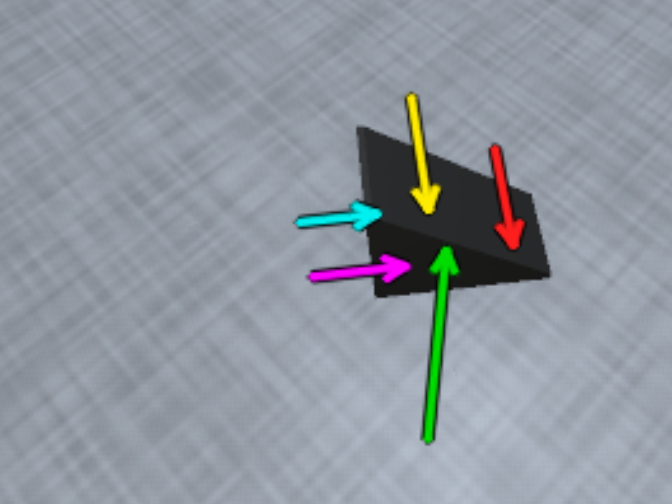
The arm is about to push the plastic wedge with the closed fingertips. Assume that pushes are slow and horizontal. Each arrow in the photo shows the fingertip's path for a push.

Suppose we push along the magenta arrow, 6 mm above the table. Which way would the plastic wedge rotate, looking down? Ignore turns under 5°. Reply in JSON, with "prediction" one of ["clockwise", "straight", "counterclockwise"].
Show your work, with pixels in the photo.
The push goes from (312, 276) to (405, 266).
In the photo, it goes mostly right.
The center of mass is at (431, 223). Projected to the push's height, it's at (431, 239).
The push's line passes below the center of mass.
Pushing right, below the center of mass, turns it counterclockwise.
Answer: {"prediction": "counterclockwise"}
